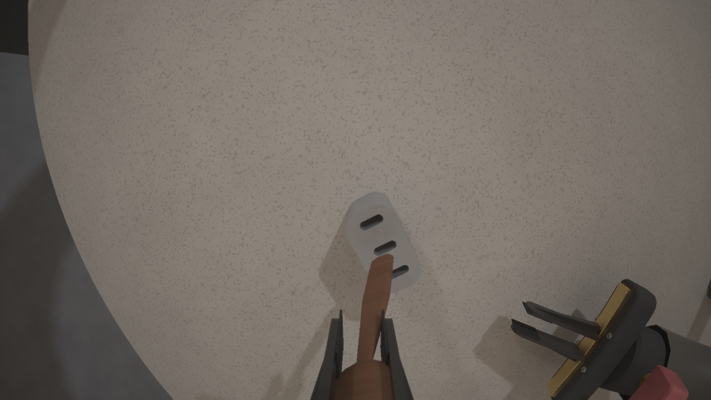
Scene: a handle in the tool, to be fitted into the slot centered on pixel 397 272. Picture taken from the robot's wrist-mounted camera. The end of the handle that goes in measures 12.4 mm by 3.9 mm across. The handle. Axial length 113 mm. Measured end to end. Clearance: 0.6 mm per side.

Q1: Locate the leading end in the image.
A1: (382, 257)

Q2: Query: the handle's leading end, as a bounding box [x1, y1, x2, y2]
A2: [376, 253, 389, 260]

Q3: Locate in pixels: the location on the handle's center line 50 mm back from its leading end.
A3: (372, 319)

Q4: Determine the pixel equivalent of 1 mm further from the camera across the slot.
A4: 1.6

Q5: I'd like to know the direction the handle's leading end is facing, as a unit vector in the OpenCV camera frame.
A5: [0.14, -0.31, 0.94]

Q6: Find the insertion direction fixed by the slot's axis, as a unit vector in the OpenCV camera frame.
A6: [0.00, -0.21, 0.98]

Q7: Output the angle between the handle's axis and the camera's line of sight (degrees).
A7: 29°

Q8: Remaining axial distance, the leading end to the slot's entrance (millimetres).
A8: 12 mm

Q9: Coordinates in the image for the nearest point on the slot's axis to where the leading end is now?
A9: (400, 281)

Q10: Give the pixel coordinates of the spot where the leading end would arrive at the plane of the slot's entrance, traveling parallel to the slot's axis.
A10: (381, 248)

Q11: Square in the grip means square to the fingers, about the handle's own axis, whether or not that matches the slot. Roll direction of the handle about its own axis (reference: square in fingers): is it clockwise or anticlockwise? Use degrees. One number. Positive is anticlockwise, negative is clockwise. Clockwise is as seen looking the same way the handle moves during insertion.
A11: 27

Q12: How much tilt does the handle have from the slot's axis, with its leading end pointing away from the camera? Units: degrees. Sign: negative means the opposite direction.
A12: -4

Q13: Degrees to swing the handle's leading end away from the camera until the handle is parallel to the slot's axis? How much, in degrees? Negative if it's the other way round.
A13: 4

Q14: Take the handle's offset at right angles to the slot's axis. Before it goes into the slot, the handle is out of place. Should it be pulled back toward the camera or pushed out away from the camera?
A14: Pushed out
